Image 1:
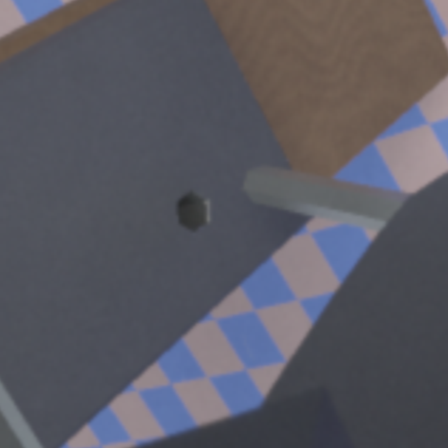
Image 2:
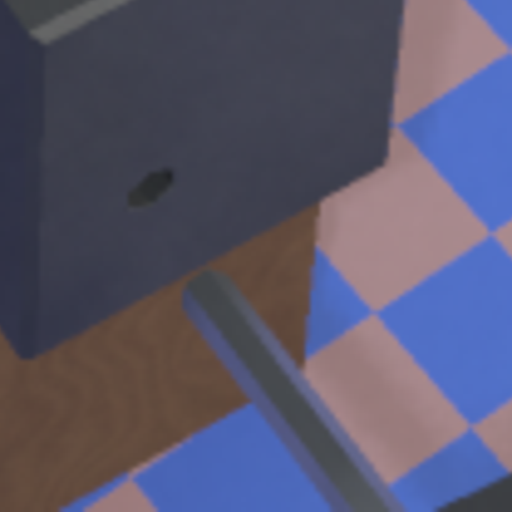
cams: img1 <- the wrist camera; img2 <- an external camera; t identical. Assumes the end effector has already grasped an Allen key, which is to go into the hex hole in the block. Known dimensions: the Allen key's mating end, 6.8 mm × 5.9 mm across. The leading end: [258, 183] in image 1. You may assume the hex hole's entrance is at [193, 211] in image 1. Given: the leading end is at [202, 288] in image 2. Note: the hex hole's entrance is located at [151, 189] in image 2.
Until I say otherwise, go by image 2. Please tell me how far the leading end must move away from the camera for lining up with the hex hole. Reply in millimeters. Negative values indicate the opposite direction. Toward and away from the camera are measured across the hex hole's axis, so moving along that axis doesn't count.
-6.2
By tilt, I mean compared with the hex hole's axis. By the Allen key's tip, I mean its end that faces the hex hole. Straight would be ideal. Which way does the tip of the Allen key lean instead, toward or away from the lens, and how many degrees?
Away from the lens, 20°
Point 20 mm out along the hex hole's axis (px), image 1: [269, 196]
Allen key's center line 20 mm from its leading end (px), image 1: [315, 195]
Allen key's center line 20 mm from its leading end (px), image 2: [278, 389]
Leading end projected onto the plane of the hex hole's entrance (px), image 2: [151, 216]
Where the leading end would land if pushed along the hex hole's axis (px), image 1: [215, 192]
